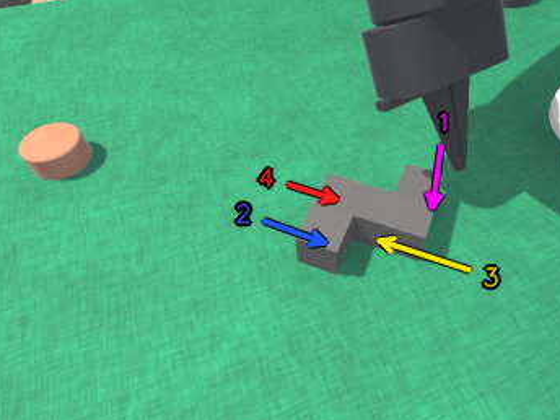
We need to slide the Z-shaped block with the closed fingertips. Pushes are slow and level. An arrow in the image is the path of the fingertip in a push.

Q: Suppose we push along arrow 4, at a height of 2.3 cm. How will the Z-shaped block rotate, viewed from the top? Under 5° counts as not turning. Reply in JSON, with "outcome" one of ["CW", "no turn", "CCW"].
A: {"outcome": "no turn"}
